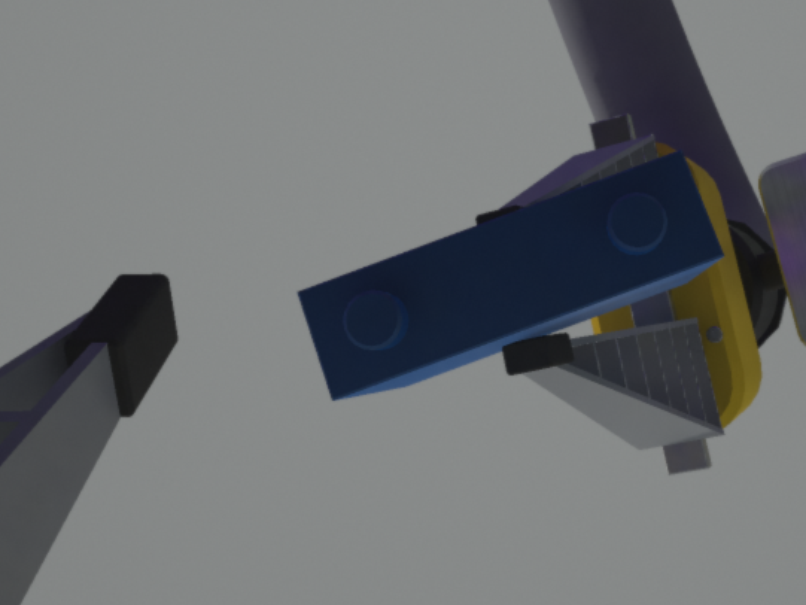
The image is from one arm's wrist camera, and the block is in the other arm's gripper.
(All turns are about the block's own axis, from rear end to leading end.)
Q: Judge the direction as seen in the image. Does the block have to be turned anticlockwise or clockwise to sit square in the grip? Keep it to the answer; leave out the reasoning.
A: clockwise

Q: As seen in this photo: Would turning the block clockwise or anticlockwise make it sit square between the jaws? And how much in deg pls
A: clockwise, 8°

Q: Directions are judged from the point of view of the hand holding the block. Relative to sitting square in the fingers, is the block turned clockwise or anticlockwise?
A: clockwise

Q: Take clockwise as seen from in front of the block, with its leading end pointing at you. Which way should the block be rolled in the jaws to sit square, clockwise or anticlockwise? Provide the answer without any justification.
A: clockwise
